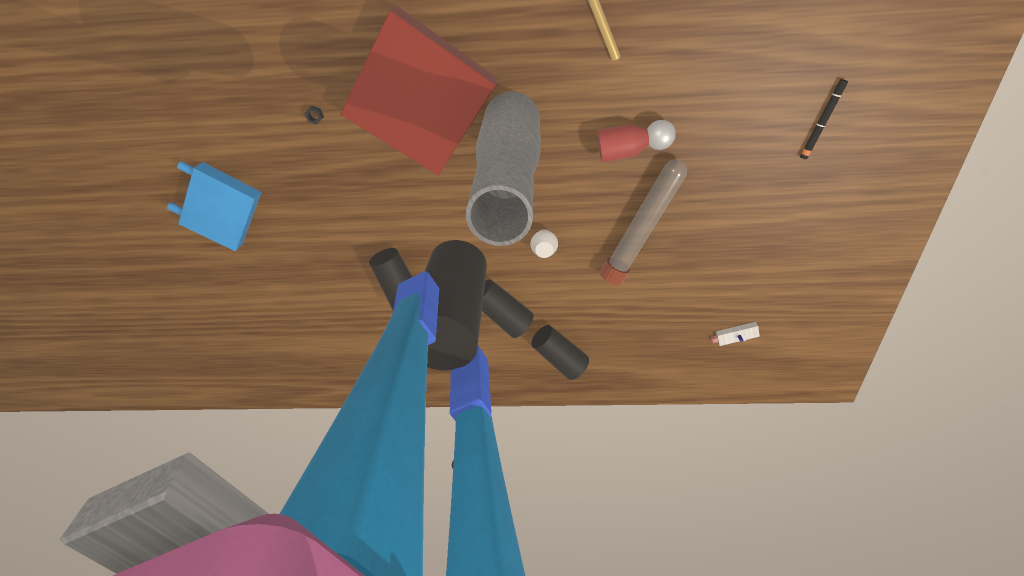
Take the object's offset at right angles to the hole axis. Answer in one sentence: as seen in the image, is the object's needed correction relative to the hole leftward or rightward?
Its needed correction is rightward.

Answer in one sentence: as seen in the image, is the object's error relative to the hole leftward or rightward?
Its error is leftward.

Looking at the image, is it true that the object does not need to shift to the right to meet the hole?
No

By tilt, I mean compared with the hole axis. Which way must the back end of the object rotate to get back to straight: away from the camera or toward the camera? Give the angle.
Toward the camera, 4.8°

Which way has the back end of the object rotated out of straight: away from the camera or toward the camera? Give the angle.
Away from the camera, 4.8°

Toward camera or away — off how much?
11 mm away from the camera.

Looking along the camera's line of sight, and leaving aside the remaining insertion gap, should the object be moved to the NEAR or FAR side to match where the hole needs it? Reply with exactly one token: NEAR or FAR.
NEAR
